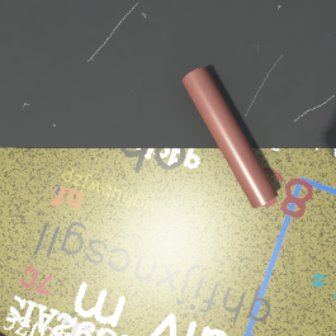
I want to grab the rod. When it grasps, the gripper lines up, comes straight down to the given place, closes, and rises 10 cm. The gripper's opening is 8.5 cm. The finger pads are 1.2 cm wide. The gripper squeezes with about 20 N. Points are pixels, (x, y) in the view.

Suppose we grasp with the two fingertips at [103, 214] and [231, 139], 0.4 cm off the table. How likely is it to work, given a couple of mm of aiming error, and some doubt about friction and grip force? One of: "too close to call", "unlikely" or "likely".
unlikely
